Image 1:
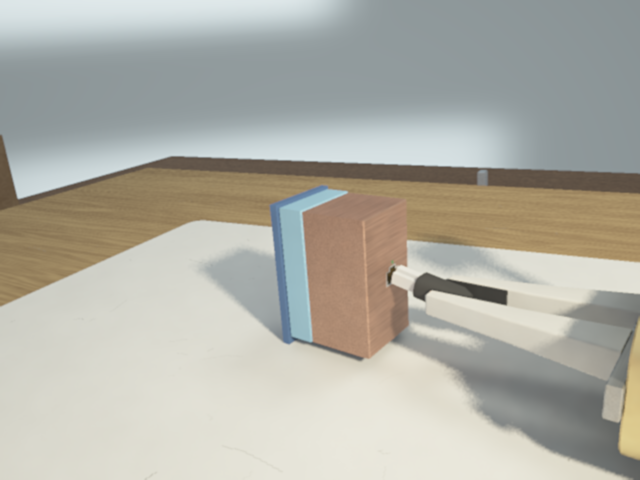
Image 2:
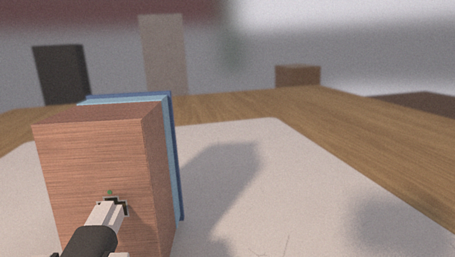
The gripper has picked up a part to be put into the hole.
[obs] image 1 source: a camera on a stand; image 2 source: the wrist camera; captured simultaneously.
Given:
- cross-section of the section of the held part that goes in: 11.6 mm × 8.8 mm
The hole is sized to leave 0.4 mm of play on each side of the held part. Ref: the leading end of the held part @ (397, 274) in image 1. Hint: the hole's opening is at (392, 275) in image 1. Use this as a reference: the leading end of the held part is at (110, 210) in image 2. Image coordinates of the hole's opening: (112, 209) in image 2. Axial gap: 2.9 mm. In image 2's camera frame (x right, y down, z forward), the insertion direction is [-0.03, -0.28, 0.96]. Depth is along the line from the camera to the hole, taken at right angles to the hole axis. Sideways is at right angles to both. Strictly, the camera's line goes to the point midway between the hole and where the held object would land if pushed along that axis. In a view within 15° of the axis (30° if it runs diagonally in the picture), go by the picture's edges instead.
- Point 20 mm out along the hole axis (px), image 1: (423, 282)
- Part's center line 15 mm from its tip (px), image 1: (419, 284)
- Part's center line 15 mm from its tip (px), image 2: (97, 237)
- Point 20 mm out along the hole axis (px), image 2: (94, 237)
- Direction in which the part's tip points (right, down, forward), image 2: [-0.01, -0.45, 0.89]
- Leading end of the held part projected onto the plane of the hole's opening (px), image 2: (112, 206)
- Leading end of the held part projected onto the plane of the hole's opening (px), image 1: (392, 273)
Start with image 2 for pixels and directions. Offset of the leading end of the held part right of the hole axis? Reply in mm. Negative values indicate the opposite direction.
-0.7
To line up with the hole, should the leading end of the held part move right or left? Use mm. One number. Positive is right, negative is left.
0.7
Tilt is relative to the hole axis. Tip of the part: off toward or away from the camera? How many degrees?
Toward, 9°
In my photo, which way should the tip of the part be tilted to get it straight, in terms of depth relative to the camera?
Away from the camera
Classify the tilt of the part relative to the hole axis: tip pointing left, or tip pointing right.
Left
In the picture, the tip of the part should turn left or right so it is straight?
right
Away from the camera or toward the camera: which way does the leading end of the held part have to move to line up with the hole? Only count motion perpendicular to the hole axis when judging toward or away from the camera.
Away
